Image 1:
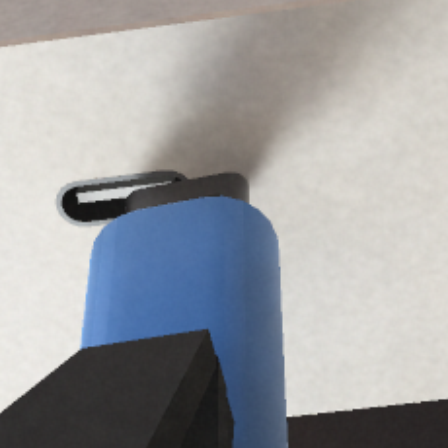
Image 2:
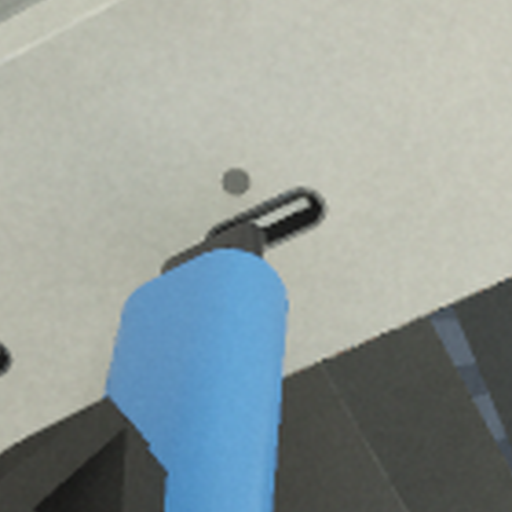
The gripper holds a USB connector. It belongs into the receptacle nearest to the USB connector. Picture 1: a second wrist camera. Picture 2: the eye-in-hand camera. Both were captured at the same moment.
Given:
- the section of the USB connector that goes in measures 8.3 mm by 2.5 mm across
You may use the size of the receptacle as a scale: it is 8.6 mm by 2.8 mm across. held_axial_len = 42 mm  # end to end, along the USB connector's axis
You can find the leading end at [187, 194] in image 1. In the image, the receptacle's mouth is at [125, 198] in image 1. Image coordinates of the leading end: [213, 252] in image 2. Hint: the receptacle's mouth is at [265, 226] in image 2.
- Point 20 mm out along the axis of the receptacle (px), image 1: [92, 380]
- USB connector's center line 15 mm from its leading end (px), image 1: [183, 324]
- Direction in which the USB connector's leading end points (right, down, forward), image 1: [-0.05, -0.58, 0.81]
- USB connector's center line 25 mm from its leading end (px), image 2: [178, 476]
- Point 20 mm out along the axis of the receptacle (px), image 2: [261, 389]
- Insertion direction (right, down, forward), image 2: [0.00, -0.58, 0.81]
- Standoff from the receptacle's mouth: 0.3 mm
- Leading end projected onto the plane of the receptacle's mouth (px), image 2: [213, 249]
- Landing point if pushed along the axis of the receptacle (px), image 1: [187, 191]
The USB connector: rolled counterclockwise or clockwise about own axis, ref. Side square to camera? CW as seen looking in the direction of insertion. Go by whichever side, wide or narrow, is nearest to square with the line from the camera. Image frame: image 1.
Counterclockwise
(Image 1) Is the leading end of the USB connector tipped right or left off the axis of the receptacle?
Left
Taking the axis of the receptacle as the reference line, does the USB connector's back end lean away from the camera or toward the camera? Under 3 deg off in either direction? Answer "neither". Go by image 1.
neither
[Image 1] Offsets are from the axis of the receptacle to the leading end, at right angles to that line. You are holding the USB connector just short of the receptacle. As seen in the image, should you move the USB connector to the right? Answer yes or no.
No
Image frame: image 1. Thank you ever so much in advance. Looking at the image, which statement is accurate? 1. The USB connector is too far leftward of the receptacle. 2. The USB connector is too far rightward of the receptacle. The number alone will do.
2
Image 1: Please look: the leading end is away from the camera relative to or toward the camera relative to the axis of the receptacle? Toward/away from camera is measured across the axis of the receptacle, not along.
Toward
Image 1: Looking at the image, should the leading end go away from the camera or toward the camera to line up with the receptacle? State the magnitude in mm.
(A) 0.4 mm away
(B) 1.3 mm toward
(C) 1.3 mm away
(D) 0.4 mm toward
C
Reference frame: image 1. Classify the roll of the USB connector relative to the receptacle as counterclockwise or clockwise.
Counterclockwise
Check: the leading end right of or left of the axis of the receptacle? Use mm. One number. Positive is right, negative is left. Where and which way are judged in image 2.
-3.6
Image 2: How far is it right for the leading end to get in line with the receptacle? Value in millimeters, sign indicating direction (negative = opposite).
3.6
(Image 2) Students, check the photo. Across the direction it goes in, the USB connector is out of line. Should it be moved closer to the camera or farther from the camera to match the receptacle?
Closer
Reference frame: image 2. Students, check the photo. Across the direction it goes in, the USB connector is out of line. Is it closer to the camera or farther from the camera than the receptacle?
Farther
